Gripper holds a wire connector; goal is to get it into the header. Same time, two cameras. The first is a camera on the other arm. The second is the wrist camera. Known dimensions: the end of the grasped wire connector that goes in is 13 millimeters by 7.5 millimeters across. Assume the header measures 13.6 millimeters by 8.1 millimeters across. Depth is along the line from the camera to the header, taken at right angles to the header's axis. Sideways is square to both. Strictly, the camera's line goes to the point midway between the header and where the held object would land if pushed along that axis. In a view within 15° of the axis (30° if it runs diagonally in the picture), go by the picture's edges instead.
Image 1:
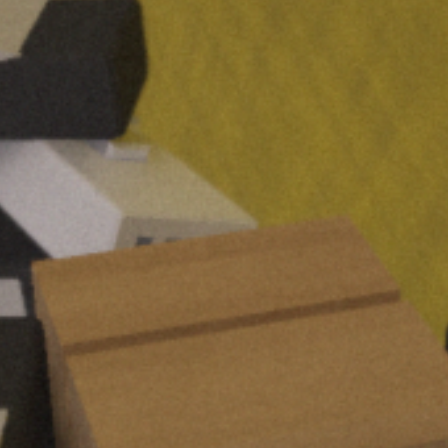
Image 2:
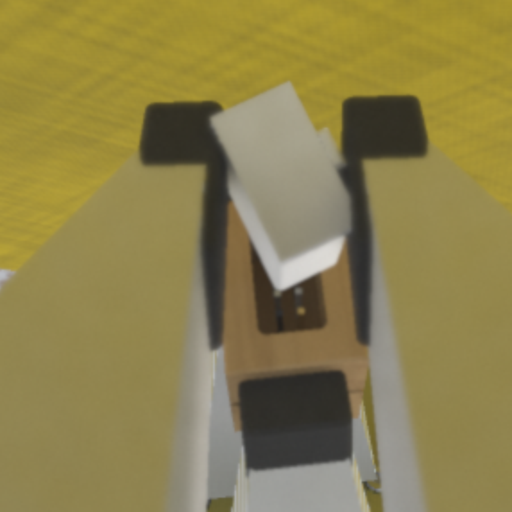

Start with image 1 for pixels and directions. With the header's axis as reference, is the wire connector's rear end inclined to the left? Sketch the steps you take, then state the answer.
Leading end at (180, 262)
20 mm back along its center line: (65, 160)
If it were straight, that would be at (121, 147)
The difference has a component of 56.0 px to the left
At about 11.71 px/mm, that's 56.0 / 11.71 = 4.8 mm
Its rear end leans asin(4.8 / 20) = 14° that way, so its leading end points to the right
=> yes

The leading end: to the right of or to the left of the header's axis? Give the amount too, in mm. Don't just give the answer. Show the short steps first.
Leading end at (180, 262), header at (194, 336)
Gap along the axis ≈ 10.4 mm
Pushed straight in, it lands at (218, 335)
Its miss has a component of 22.1 px to the right
Scale that way ≈ 14.27 px/mm
Offset = 22.1 / 14.27 = 1.5 mm
=> 1.5 mm right

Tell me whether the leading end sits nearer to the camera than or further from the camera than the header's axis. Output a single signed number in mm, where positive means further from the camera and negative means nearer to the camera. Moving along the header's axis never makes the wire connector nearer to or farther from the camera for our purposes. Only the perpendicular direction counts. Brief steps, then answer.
Image 1: leading end at (180, 262), header at (194, 336)
Image 2: leading end at (282, 224), header at (286, 277)
Let g be the gap along the axis, d the offset away from image 1's camera, and s the offset to the right in image 1
s ≈ 1.6 mm
In image 1 it looks 5.4 mm out along the axis: 0.59 g - 0.81 d + 0.01 s = 5.4
In image 2 it looks -0.5 mm across the axis (right is positive): -0.96 d + 0.27 s = -0.5
Solving: g = 10.5 mm, d = 1.0 mm
=> 1.0

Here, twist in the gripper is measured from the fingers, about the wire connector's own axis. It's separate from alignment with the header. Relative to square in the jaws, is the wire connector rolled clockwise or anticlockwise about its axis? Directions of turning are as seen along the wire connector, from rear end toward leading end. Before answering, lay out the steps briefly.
Across its leading end, its midline runs from (167, 306) to (194, 217)
Square in the fingers, that would run from (185, 303) to (176, 220)
So it's rolled about 24° anticlockwise
=> anticlockwise

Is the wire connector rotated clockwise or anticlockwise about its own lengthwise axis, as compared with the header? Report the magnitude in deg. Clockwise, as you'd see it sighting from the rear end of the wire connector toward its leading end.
20 degrees anticlockwise
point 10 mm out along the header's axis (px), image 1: (159, 265)
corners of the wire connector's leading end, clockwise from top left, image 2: (226, 186), (286, 158), (339, 262), (277, 292)
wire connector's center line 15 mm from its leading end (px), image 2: (283, 192)
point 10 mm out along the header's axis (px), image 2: (286, 239)
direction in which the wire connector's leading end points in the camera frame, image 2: [-0.01, 0.31, 0.95]
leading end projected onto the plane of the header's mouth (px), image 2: (282, 263)

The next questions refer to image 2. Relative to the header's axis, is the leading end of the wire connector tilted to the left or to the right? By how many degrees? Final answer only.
1 degree left

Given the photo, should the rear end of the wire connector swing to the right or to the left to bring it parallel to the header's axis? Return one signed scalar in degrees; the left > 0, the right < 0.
1
